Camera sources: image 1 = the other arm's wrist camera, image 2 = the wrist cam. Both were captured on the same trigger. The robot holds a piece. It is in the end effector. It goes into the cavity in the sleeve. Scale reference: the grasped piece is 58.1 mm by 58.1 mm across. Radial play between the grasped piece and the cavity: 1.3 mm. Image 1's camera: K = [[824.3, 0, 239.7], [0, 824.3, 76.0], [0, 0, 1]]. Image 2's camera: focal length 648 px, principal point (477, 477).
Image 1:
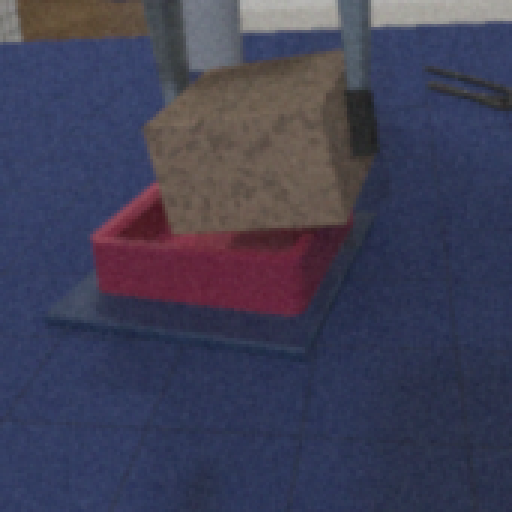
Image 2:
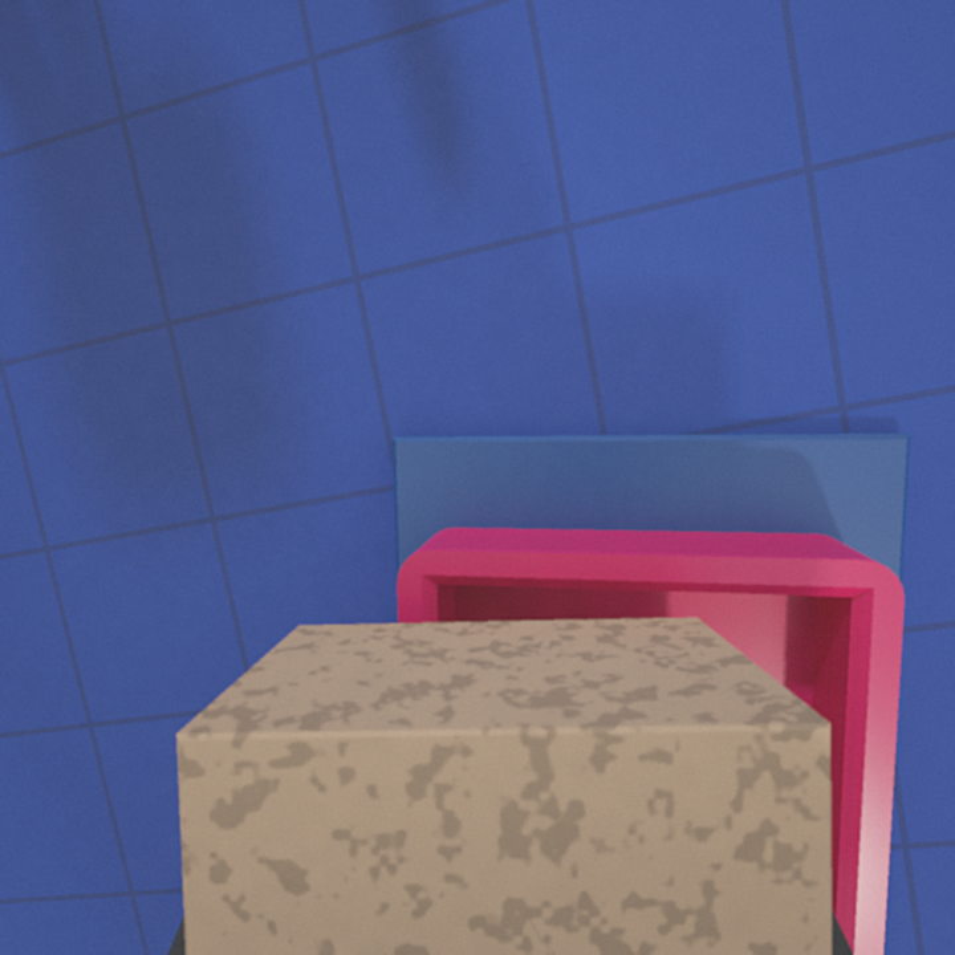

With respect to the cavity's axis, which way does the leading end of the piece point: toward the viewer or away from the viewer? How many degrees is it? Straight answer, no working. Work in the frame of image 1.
1° away
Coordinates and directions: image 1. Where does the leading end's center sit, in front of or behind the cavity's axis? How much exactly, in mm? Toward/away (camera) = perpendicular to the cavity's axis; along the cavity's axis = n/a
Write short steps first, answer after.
Image 1: leading end at (282, 188), cavity at (228, 204)
Image 2: leading end at (501, 815), cavity at (632, 787)
Let g be the gap along the axis, d the offset away from image 1's camera, and s the offset to the right in image 1
s ≈ 18.8 mm
In image 1 it looks 3.6 mm out along the axis: 0.92 g + 0.39 d - 0.01 s = 3.6
In image 2 it looks 3.0 mm out along the axis: 0.52 g + 0.83 d + 0.21 s = 3.0
Solving: g = 6.3 mm, d = -5.1 mm
Answer: 5.1 mm in front
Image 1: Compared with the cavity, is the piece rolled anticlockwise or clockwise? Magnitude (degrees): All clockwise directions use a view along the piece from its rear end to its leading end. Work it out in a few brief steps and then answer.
Across its leading end, its midline runs from (205, 194) to (364, 181)
Matched to the cavity, that would run from (205, 193) to (364, 182)
So it's rolled about 1° anticlockwise
Answer: 1° anticlockwise
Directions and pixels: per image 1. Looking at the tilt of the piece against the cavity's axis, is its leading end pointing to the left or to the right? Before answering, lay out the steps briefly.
Leading end at (282, 188)
30 mm back along its center line: (261, 106)
If it were straight, that would be at (275, 104)
The difference has a component of 14.4 px to the left
At about 3.01 px/mm, that's 14.4 / 3.01 = 4.8 mm
Its rear end leans asin(4.8 / 30) = 9° that way, so its leading end points to the right
Answer: right
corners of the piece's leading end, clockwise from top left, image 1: (232, 160), (380, 145), (346, 224), (173, 235)
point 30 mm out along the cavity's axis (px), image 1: (221, 122)
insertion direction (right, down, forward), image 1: [0.08, 0.97, 0.24]
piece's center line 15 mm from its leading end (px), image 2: (503, 881)
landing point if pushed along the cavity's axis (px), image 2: (506, 790)
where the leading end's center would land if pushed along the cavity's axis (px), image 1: (283, 205)
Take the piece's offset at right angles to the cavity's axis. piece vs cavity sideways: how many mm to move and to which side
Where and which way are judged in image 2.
19.2 mm, right
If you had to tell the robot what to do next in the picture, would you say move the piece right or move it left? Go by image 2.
I'd say move it right.
